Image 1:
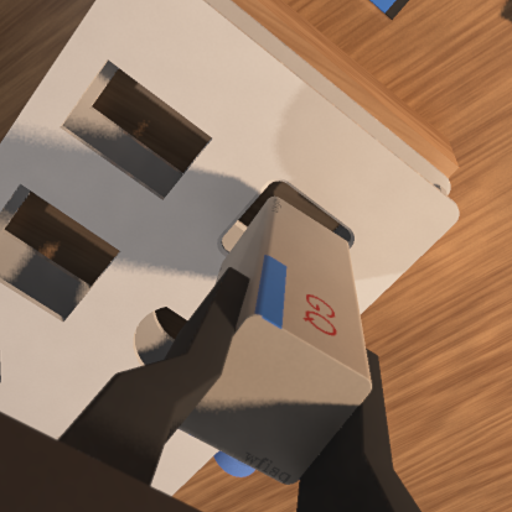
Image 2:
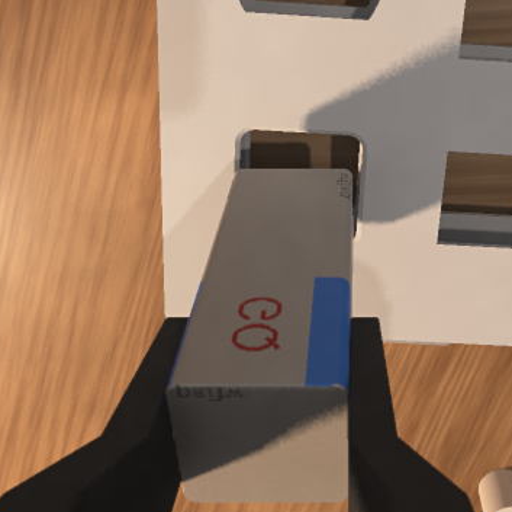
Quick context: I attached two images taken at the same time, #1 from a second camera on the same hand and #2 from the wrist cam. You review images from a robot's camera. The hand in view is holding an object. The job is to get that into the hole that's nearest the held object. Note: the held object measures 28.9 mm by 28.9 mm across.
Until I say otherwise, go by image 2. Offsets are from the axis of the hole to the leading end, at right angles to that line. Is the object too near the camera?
No
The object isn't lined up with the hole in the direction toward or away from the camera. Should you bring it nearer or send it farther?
Nearer
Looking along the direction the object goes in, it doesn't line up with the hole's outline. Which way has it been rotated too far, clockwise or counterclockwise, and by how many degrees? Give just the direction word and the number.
counterclockwise 4
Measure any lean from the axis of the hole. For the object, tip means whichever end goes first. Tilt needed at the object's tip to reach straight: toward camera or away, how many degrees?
Away, 9°
